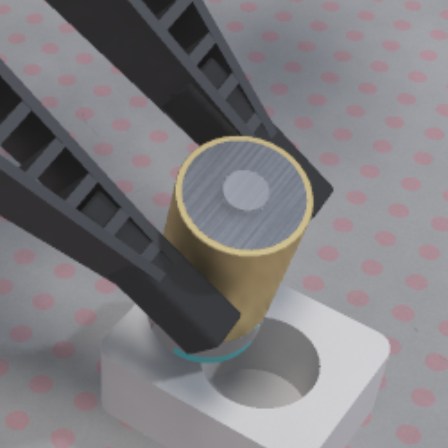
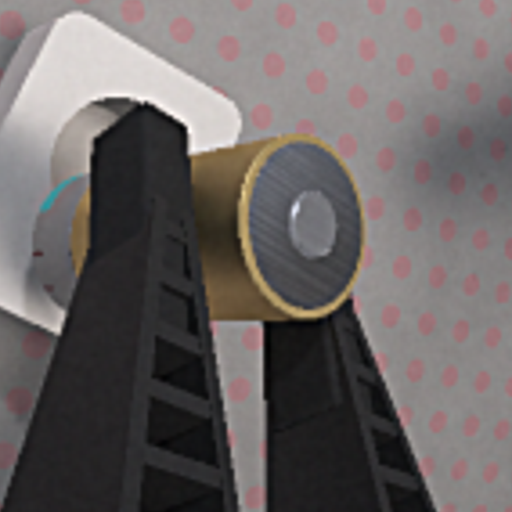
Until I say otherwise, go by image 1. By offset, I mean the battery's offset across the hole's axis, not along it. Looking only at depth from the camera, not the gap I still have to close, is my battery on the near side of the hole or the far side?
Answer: It's on the far side.
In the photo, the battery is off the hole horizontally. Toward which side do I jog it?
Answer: The right side
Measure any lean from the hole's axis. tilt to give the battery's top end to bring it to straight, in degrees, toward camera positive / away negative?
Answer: -15°
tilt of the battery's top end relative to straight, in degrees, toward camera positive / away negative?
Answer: +15°
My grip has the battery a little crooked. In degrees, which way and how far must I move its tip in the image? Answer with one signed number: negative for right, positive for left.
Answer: -7°
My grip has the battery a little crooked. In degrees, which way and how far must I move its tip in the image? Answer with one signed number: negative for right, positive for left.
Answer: -7°
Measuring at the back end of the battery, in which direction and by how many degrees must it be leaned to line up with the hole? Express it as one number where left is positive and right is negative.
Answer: +7°
